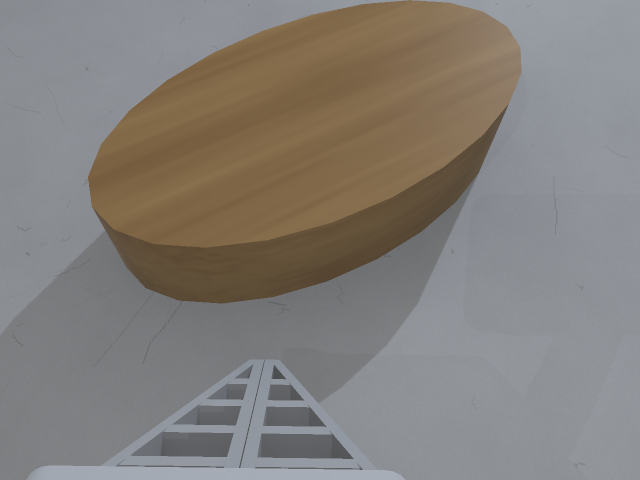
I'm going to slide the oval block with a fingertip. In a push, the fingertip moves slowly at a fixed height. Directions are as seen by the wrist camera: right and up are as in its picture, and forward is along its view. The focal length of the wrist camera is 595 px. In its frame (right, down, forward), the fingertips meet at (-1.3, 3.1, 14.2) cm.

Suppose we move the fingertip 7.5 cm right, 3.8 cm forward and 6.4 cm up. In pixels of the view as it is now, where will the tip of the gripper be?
(525, 132)

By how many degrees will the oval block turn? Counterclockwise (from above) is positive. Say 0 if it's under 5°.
0

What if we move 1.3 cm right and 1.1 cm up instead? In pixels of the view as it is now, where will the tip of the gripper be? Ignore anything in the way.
(317, 326)

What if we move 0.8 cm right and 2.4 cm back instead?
(295, 399)

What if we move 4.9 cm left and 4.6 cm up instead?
(60, 179)
